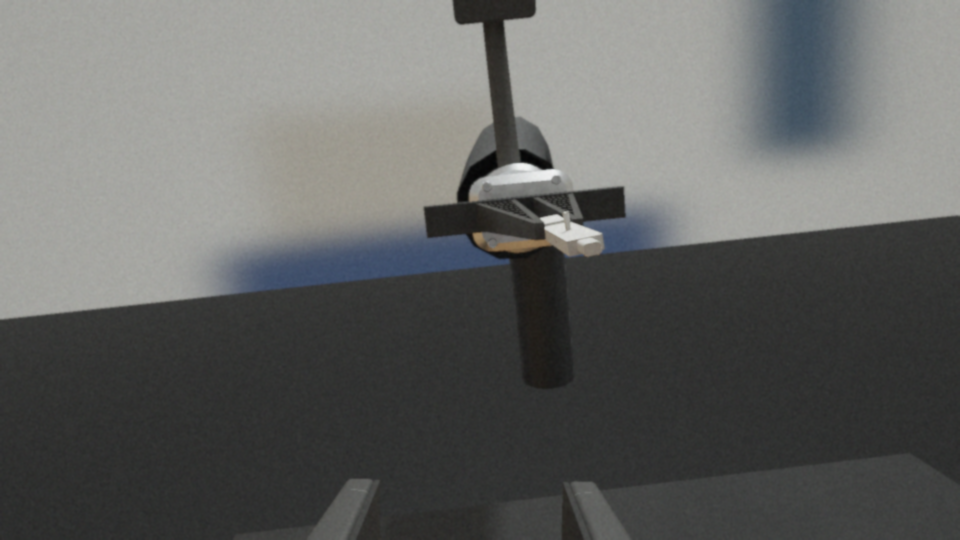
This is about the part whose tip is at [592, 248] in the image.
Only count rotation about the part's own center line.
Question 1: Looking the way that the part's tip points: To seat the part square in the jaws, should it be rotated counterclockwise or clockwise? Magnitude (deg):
6 degrees counterclockwise
